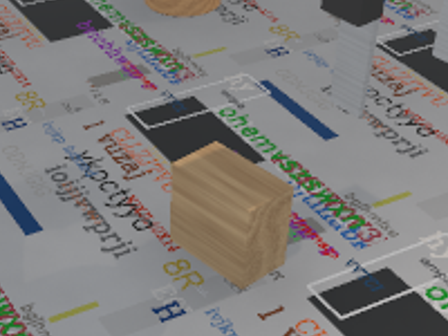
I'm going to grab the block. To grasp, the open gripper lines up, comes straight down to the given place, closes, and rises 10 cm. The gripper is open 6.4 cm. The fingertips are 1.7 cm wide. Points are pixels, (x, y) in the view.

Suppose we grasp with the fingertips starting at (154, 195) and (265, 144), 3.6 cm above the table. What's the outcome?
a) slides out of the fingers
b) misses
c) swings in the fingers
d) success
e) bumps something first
d
